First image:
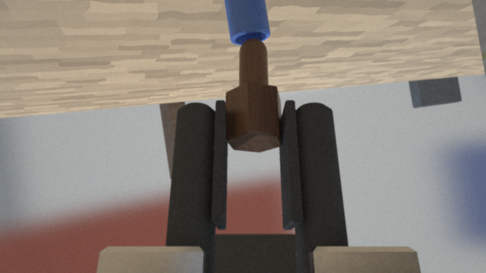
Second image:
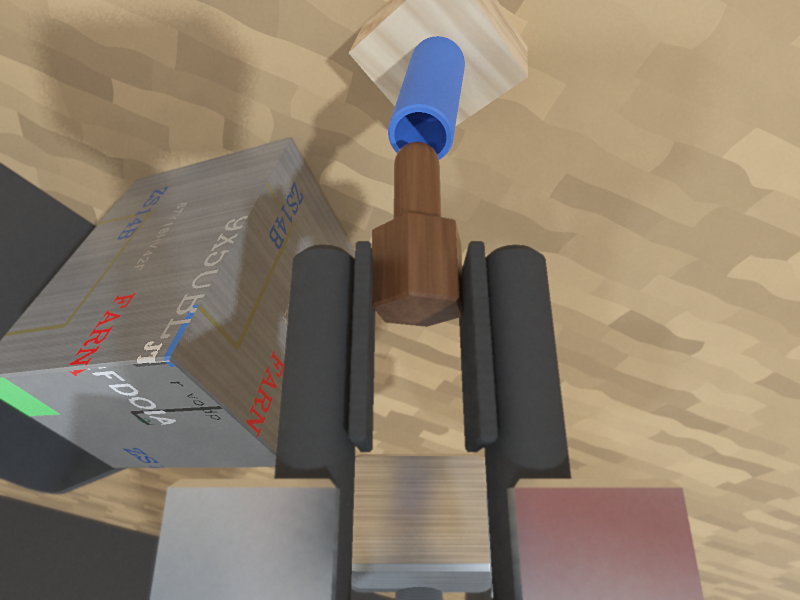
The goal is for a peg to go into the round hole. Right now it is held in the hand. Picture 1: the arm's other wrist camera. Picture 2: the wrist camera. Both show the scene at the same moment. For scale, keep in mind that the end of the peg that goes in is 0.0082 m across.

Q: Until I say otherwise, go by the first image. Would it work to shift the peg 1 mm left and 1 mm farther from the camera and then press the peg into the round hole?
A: Not yet. Swing the peg's rear end 6.7 degrees right and 20.6 degrees farther from the camera, pivoting on its tip. Then make that move, and push it straight in.
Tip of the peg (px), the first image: x=253, y=41
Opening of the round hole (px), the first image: x=250, y=38
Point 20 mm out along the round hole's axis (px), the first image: x=261, y=104
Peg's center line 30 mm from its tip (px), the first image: x=254, y=136
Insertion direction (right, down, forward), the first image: [-0.15, -0.99, 0.03]
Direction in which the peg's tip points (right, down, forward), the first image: [0.00, -0.93, 0.37]
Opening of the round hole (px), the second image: x=420, y=136
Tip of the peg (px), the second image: x=416, y=147
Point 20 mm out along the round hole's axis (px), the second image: x=403, y=204
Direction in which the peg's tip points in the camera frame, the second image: [0.00, -0.93, 0.37]
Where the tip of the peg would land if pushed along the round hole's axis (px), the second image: x=417, y=142
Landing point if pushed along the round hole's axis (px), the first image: x=252, y=36
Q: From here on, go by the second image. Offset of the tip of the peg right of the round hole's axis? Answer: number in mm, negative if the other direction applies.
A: 0
